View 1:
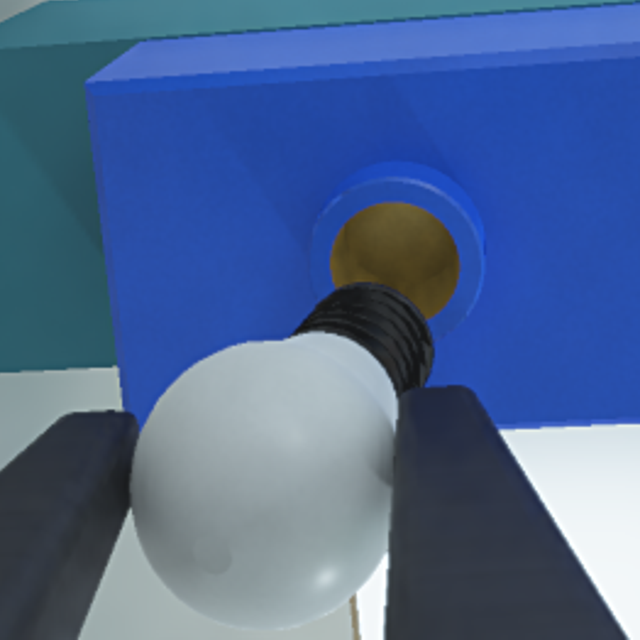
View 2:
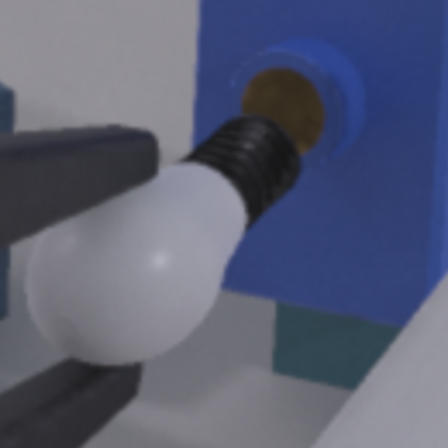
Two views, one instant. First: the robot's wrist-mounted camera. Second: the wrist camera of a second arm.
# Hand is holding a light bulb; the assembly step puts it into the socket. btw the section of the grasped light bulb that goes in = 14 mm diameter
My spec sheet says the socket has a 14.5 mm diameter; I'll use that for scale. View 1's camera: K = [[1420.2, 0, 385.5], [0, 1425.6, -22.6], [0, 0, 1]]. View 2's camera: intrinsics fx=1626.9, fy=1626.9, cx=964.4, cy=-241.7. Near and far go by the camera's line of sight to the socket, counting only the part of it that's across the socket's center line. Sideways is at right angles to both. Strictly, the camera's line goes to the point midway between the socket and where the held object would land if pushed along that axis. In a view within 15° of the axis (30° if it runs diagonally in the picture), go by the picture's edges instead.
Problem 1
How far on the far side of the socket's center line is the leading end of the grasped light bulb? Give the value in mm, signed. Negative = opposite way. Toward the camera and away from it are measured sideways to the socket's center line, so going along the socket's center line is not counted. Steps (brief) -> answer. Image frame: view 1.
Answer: View 1: leading end at x=372, y=342, socket at x=394, y=265
View 2: leading end at x=261, y=152, socket at x=282, y=112
Let g be the gap along the axis, d the offset away from view 1's camera, and s the offset to the right in view 1
s ≈ -0.5 mm
In view 1 it looks 8.2 mm out along the axis: 0.34 g + 0.94 d = 8.2
In view 2 it looks 4.9 mm out along the axis: 0.62 g - 0.5 d - 0.61 s = 4.9
Solving: g = 11.2 mm, d = 4.7 mm
Answer: 4.7
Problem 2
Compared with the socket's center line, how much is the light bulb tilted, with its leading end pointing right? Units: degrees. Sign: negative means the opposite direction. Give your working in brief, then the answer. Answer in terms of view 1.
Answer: Leading end at x=372, y=342
30 mm back along its center line: x=262, y=488
If it were straight, that would be at x=339, y=485
The difference has a component of 74.8 px left
At about 12.05 px/mm, that's 74.8 / 12.05 = 6.2 mm
Its rear end leans asin(6.2 / 30) = 12° that way, so its leading end points right
Answer: 12
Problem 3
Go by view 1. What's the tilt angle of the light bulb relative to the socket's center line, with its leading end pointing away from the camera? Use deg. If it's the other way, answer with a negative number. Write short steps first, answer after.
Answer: Leading end at x=372, y=342
30 mm back along its center line: x=262, y=488
If it were straight, that would be at x=339, y=485
The difference has a component of 26.5 px away from the camera
At about 11.29 px/mm, that's 26.5 / 11.29 = 2.3 mm
Its rear end leans asin(2.3 / 30) = 4° that way, so its leading end points toward the camera
Answer: -4
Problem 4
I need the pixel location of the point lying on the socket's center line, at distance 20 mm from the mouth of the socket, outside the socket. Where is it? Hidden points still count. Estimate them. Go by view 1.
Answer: x=379, y=334
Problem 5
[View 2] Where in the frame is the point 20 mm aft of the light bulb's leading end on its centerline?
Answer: x=171, y=232
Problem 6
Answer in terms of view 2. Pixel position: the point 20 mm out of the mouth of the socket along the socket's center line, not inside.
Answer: x=197, y=155
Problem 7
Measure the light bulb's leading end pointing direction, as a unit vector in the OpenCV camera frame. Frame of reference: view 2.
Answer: [0.21, -0.31, 0.93]
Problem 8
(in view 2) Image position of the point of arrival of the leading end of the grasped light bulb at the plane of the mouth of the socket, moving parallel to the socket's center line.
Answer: x=307, y=128
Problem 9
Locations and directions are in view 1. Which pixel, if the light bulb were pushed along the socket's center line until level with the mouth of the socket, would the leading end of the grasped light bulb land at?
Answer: x=381, y=303
